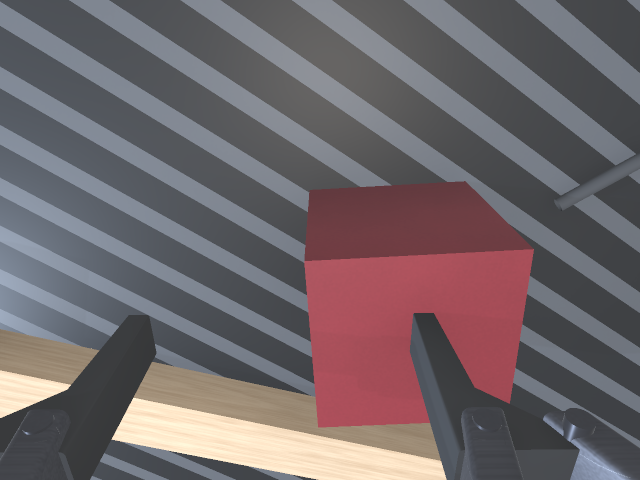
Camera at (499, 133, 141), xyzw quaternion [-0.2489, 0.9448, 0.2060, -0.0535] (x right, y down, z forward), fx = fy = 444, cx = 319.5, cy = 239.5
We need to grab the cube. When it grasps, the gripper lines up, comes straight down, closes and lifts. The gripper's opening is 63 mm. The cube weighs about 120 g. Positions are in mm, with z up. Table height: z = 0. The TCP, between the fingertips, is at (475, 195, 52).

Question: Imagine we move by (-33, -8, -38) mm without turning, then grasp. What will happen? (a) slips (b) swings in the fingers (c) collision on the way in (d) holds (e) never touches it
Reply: d
